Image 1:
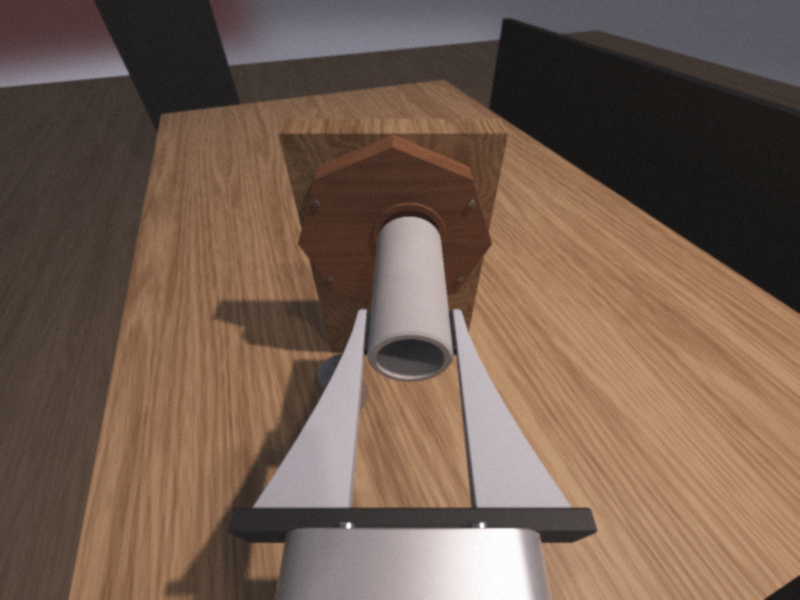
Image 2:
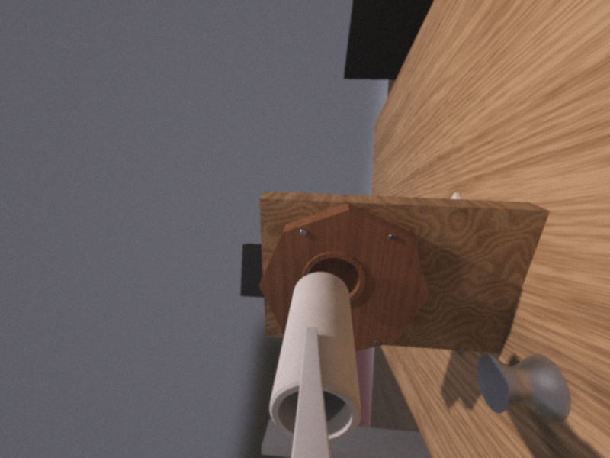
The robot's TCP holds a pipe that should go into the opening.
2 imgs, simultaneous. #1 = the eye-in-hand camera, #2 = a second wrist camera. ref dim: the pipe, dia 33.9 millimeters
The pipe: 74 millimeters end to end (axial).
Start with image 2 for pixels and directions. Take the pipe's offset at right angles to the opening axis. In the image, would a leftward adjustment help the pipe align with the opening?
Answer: No
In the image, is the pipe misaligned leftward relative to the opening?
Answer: Yes
